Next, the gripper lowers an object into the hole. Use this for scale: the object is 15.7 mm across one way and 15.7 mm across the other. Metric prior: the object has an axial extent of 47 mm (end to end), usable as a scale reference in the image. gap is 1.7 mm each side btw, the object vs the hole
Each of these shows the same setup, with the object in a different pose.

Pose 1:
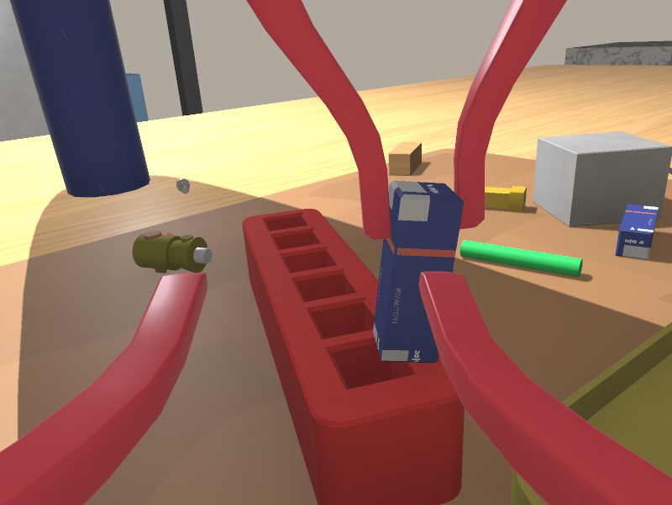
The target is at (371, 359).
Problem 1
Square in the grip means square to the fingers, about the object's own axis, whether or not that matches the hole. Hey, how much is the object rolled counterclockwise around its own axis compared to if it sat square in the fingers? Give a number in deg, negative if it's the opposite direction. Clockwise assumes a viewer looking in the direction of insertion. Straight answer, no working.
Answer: 0
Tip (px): (403, 348)

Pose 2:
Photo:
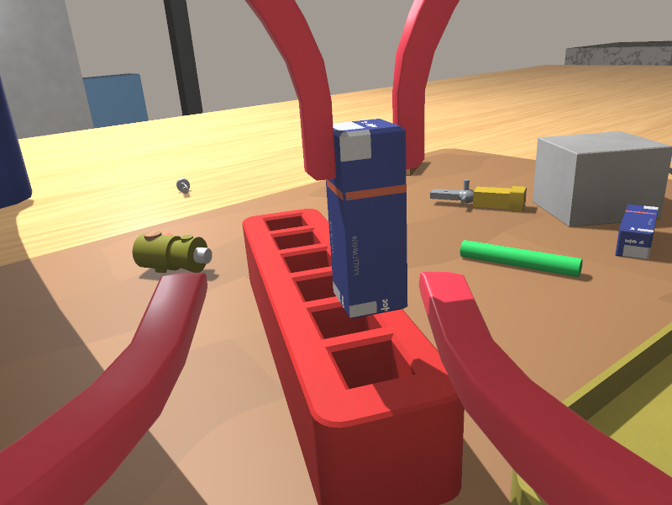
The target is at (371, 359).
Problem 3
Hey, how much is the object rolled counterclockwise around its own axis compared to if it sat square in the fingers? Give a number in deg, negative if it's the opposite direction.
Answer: 0
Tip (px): (369, 302)

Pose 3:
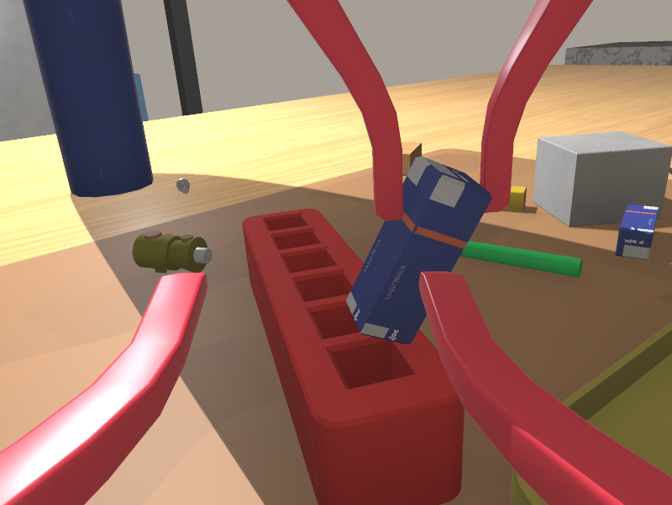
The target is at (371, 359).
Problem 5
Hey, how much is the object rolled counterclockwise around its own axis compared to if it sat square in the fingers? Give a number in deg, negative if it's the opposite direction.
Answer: 10
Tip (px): (375, 324)

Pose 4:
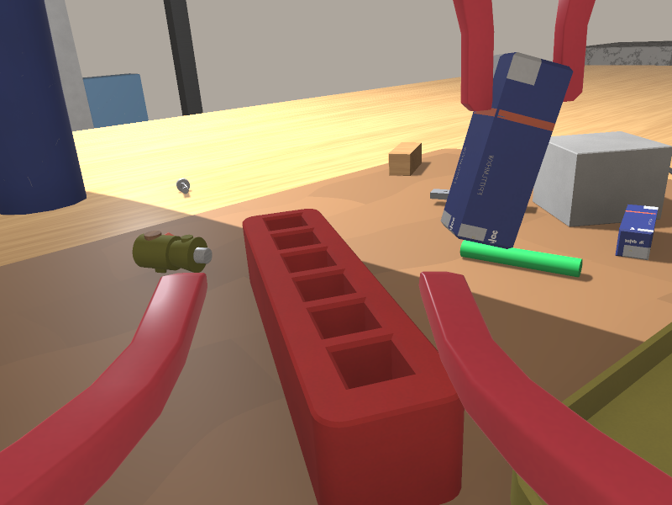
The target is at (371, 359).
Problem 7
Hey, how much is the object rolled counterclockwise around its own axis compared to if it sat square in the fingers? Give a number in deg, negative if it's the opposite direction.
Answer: -10
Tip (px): (474, 236)

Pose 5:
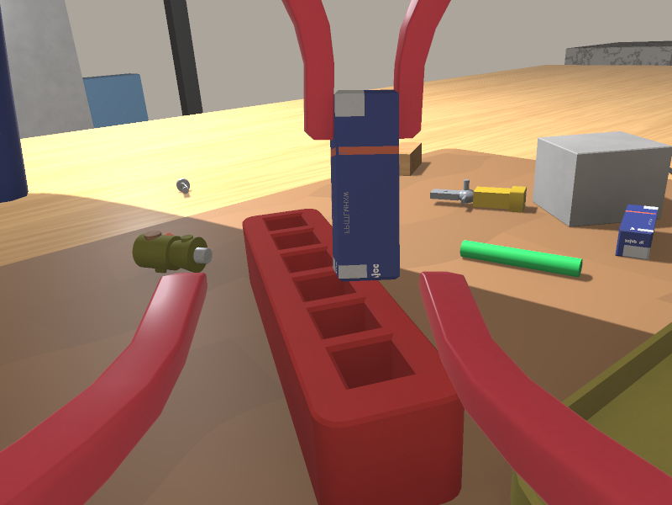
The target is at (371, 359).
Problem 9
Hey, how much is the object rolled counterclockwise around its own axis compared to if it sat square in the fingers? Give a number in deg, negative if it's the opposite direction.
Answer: -10
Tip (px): (364, 275)

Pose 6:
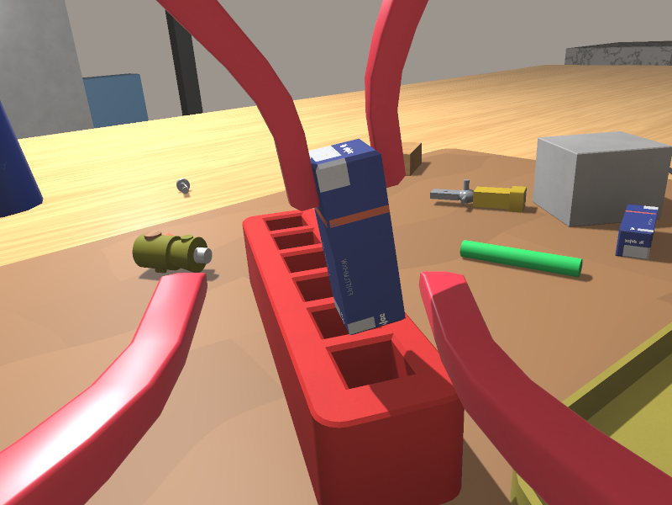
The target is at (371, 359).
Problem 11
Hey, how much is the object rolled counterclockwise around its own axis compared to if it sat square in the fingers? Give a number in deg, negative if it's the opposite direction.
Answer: -2
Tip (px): (369, 314)

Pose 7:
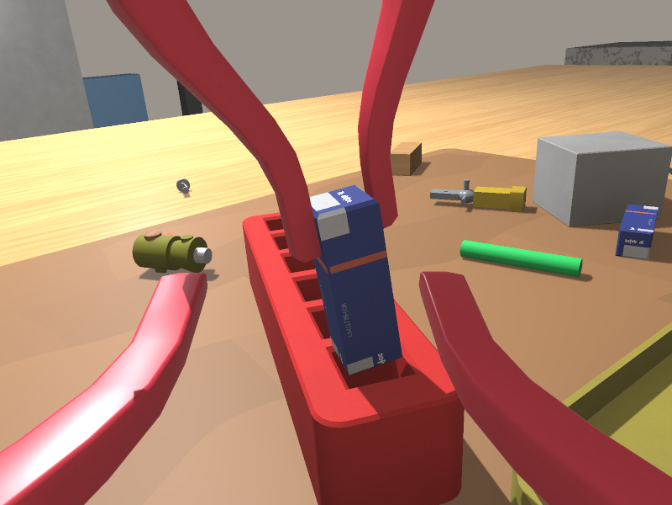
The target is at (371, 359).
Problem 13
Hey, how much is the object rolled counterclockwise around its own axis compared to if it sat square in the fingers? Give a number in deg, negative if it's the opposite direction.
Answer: -15
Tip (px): (366, 353)

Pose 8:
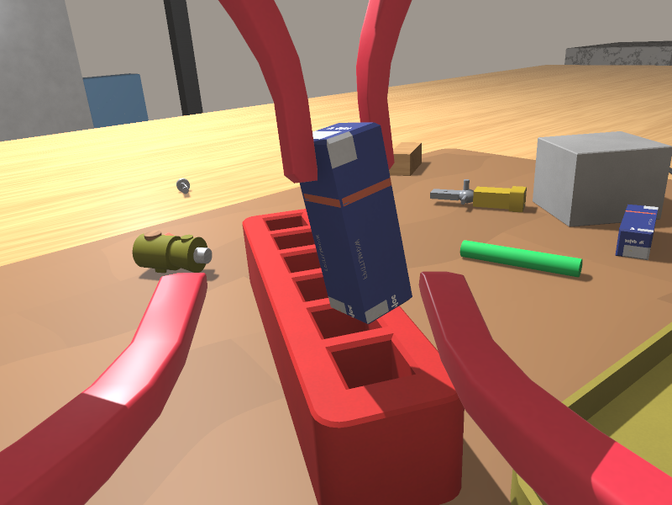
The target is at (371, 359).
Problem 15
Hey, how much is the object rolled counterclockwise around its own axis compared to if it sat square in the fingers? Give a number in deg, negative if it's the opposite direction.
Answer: -4
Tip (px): (371, 305)
